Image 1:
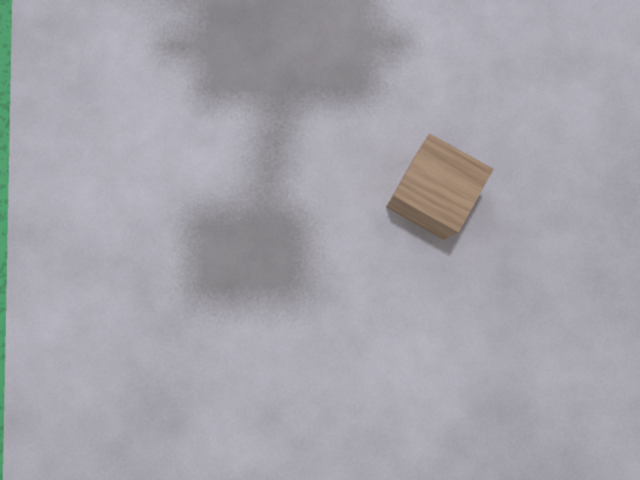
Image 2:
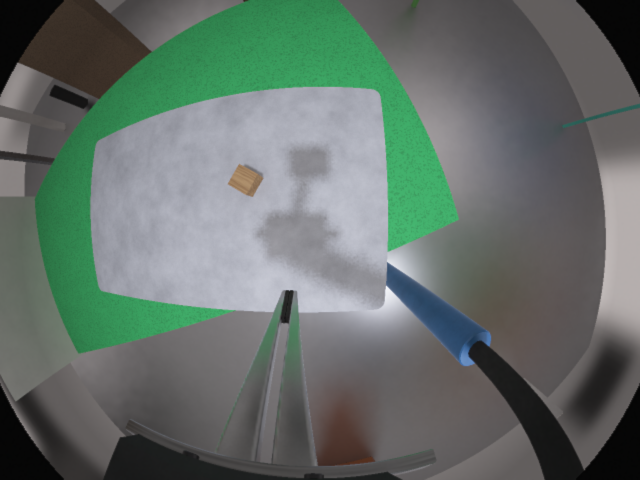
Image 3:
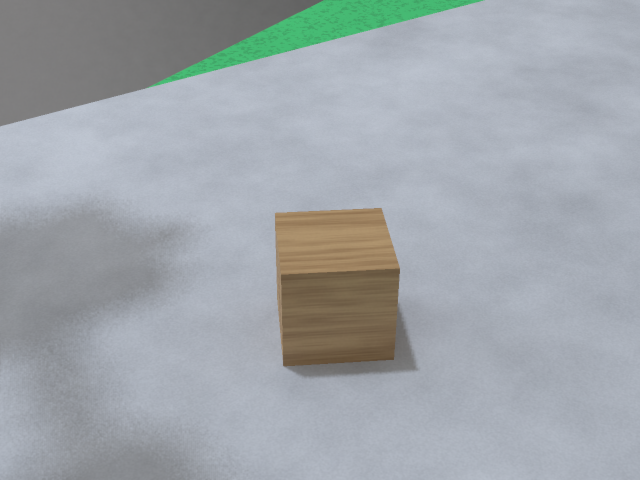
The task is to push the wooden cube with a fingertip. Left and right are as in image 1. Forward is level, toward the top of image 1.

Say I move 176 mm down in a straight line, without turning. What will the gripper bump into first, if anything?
Nothing
